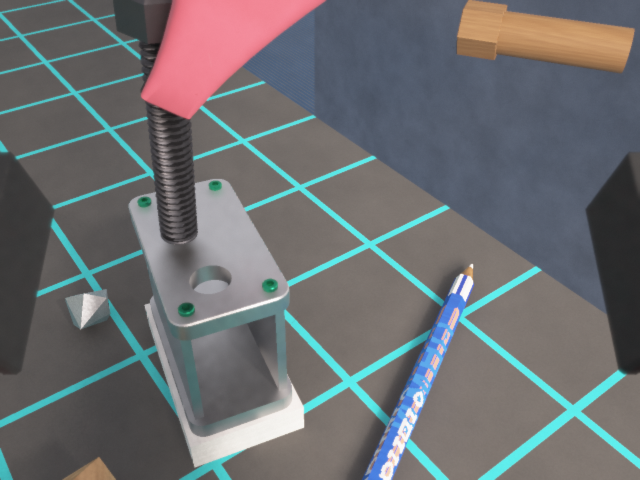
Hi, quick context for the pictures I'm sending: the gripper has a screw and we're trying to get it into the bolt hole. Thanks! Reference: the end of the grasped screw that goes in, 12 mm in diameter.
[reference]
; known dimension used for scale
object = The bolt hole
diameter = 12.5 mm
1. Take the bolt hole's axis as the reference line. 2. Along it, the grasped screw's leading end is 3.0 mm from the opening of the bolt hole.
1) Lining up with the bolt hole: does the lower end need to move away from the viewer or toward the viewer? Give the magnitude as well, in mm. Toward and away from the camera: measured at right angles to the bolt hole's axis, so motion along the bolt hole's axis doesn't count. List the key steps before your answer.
Lower end at (179, 234), bolt hole at (210, 279)
Gap along the axis ≈ 3.0 mm
Pushed straight in, it lands at (180, 241)
Its miss has a component of 42.1 px away from the viewer
Scale that way ≈ 2.11 px/mm
Offset = 42.1 / 2.11 = 20.0 mm
Final answer: 20.0 mm toward
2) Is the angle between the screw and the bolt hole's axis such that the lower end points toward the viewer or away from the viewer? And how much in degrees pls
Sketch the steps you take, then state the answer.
Lower end at (179, 234)
50 mm back along its center line: (166, 88)
If it were straight, that would be at (154, 87)
The difference has a component of 1.4 px toward the viewer
At about 1.68 px/mm, that's 1.4 / 1.68 = 0.8 mm
Its upper end leans asin(0.8 / 50) = 1° that way, so its lower end points away from the viewer
Final answer: 1° away
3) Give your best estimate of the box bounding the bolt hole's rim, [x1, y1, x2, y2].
[189, 265, 231, 294]
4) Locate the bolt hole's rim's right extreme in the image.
(231, 276)
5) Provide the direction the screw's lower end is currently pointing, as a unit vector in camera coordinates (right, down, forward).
[-0.07, 0.77, 0.64]
